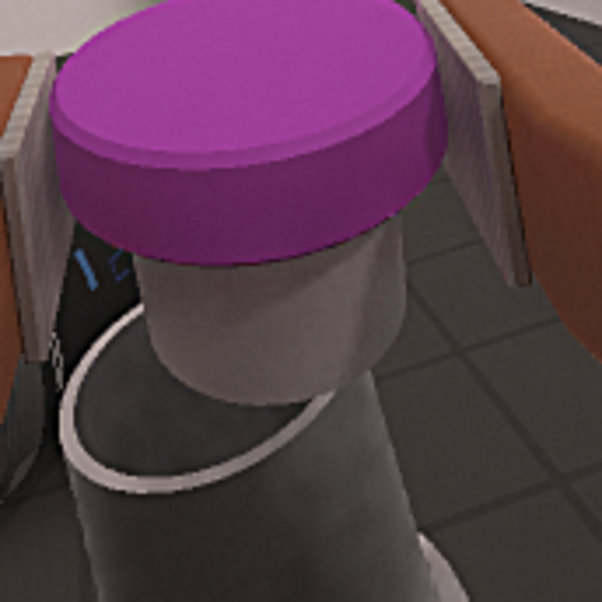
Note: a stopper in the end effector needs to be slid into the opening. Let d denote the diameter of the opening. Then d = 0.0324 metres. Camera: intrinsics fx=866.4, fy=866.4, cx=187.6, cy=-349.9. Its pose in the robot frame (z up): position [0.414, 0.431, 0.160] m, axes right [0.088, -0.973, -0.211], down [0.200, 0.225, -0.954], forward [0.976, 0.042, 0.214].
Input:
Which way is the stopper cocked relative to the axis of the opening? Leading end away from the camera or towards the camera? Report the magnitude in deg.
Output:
Away, 7°

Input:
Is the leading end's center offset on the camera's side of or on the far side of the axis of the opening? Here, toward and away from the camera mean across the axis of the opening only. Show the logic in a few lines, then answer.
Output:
Leading end at (275, 296), opening at (207, 359)
Gap along the axis ≈ 5.9 mm
Pushed straight in, it lands at (290, 351)
Its miss has a component of 24.0 px towards the camera
Scale that way ≈ 5.59 px/mm
Offset = 24.0 / 5.59 = 4.3 mm
Answer: Camera's side

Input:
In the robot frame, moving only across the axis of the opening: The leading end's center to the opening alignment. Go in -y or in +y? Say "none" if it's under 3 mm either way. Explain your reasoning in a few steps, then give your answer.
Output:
Move right ≈ -9.3 mm, along [0.17, -0.98, 0.08]
Move away from the camera ≈ 4.3 mm, along [0.98, 0.18, 0.06]
y: -9.3 × -0.98 + 4.3 × 0.18 = 9.9 mm
Answer: +y

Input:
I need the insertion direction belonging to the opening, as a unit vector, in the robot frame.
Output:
[0.08, -0.07, -0.99]

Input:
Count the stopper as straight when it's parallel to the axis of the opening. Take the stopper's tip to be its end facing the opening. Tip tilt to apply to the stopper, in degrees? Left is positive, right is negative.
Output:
-7°

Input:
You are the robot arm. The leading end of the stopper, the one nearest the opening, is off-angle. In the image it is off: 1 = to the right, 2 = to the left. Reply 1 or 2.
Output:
2

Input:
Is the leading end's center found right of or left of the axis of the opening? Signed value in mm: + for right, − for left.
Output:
9.3

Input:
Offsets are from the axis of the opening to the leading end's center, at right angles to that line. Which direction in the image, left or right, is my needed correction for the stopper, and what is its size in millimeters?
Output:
Left, 9.3 mm

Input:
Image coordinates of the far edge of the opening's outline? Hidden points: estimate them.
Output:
(192, 284)

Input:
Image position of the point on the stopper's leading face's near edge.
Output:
(308, 399)

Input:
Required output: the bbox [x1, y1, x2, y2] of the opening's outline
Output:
[73, 271, 341, 478]

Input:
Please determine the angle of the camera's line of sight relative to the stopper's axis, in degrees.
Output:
55°

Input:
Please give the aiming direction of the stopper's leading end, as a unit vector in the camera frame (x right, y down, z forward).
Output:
[0.15, 0.99, -0.04]

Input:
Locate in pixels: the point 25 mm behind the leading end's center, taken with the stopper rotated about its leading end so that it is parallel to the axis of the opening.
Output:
(212, 74)
